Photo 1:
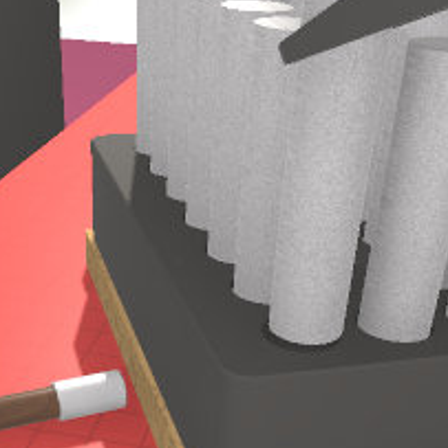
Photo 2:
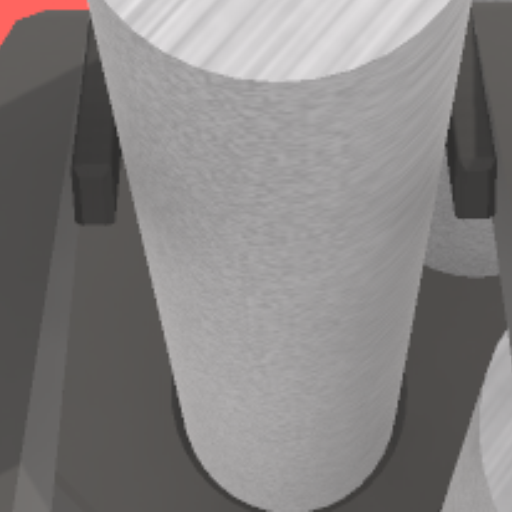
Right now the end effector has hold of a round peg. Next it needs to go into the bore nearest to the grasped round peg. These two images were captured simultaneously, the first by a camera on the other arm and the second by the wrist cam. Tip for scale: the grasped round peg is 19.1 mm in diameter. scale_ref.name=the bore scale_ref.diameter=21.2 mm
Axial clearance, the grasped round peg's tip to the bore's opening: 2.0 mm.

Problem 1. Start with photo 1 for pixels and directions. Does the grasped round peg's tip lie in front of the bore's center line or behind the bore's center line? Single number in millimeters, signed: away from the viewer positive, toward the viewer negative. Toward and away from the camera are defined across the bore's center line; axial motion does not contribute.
-0.4
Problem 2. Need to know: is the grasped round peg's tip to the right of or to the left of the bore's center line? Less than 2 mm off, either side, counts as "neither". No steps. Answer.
neither
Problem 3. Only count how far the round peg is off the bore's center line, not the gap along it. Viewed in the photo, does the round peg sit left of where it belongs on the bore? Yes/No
No
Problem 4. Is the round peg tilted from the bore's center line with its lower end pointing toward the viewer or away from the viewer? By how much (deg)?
0°
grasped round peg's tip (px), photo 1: [305, 326]
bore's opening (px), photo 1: [301, 331]
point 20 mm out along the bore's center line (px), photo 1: [310, 261]
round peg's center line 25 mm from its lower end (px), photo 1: [317, 235]
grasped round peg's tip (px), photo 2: [288, 394]
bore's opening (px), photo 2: [289, 388]
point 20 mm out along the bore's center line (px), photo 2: [287, 332]
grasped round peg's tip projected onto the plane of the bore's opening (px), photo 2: [289, 399]
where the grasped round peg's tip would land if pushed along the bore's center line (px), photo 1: [304, 333]
